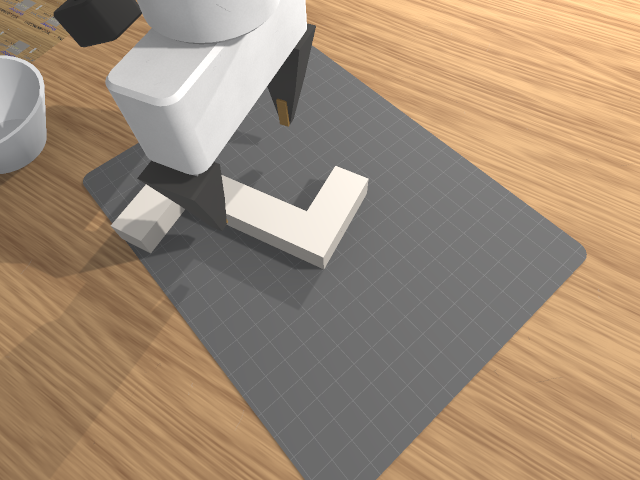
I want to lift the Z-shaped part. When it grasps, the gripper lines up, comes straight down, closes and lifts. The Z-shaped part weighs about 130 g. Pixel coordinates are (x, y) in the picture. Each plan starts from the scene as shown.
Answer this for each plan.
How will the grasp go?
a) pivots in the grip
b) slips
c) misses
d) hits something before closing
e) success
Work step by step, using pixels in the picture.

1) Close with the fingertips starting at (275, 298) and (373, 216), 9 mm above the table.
Way in: clear.
The fingers overlap it by 11 mm from their tips.
They meet a corner or a slope.
That's too steep for friction to hold.
Answer: b

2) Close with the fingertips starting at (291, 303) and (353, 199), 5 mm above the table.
Way in: a finger hits the Z-shaped part at (351, 185).
Answer: d

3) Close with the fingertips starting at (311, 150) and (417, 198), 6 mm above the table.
Way in: clear.
Between the pads: nothing. They close 8 mm to the side of it.
Answer: c

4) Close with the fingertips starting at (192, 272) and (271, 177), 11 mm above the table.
Way in: clear.
The fingers overlap it by 9 mm from their tips.
Width at the pads: 28 mm
Once gripped, the pads press on it head-on.
Weight: about 130 g
Center of mass: (244, 208), 1 mm horizontally from the middle of where it's gripped
The pads can hold that.
Answer: e

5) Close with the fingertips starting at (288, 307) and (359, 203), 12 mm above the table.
Way in: a finger hits the Z-shaped part at (357, 193).
Answer: d
